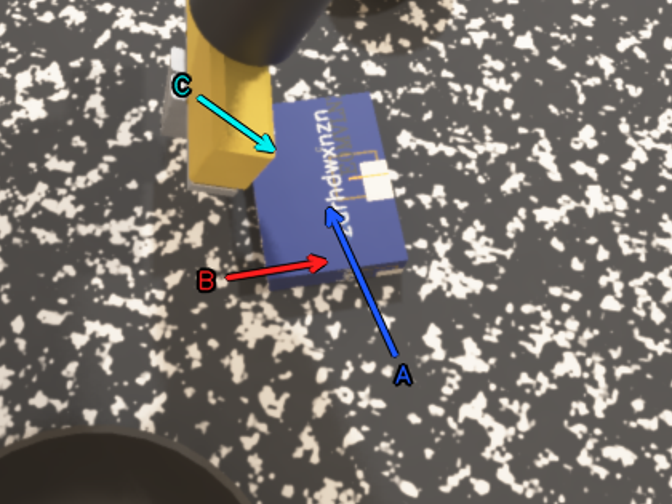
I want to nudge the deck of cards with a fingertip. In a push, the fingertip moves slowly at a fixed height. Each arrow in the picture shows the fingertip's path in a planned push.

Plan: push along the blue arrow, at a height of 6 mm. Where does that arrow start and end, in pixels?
From (394, 354) to (329, 210)

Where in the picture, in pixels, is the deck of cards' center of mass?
(320, 188)

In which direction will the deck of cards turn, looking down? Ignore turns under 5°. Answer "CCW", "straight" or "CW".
straight
